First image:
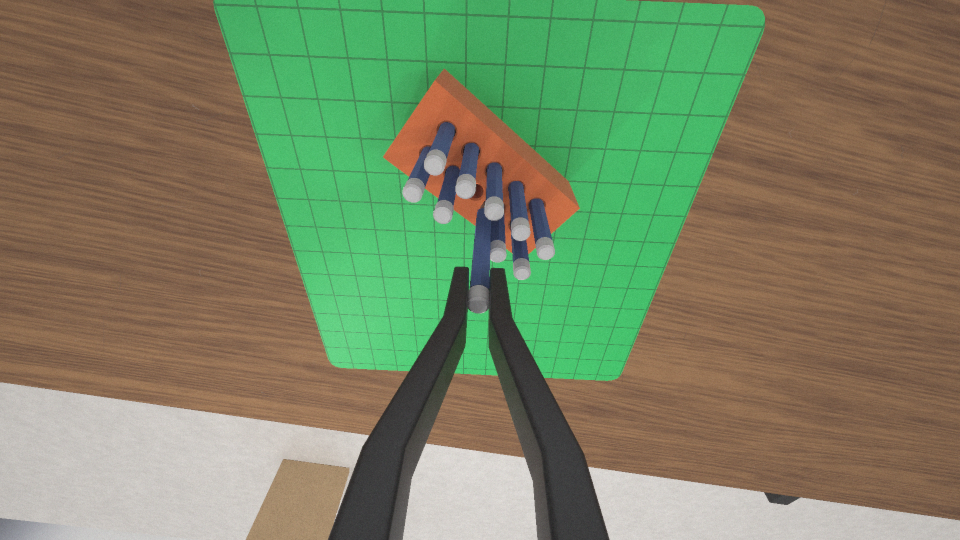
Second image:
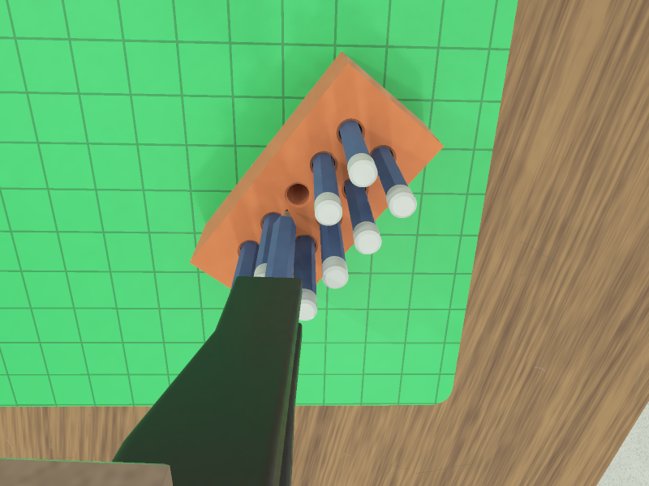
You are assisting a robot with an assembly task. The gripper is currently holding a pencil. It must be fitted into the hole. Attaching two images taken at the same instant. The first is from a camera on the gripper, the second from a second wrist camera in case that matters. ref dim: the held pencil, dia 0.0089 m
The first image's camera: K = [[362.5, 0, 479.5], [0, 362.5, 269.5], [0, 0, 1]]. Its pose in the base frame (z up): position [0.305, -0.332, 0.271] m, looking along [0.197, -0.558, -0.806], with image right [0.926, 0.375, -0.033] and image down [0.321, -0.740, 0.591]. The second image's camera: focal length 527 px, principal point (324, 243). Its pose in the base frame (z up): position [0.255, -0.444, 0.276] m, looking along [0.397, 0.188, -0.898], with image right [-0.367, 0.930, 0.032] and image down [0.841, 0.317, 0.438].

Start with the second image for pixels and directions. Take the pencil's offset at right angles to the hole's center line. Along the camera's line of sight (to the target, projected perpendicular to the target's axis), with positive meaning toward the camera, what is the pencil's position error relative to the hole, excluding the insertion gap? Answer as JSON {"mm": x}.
{"mm": -6}
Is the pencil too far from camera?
Yes
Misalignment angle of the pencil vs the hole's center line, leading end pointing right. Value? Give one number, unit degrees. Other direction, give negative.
0.7
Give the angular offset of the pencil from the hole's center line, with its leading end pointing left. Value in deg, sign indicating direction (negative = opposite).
-0.7
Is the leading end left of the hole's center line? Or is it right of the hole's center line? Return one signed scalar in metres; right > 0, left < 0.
-0.004
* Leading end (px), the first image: (484, 201)
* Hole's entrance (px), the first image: (475, 192)
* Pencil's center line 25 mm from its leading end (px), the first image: (483, 222)
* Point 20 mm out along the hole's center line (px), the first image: (474, 207)
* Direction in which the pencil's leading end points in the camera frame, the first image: [0.04, -0.60, 0.80]
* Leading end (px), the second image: (286, 210)
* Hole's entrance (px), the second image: (298, 195)
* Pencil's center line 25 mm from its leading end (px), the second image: (283, 235)
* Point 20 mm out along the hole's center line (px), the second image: (297, 213)
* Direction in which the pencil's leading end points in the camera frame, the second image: [-0.02, -0.43, 0.90]
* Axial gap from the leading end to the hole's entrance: 0.003 m
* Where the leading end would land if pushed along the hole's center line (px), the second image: (287, 207)
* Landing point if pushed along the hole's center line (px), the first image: (484, 199)
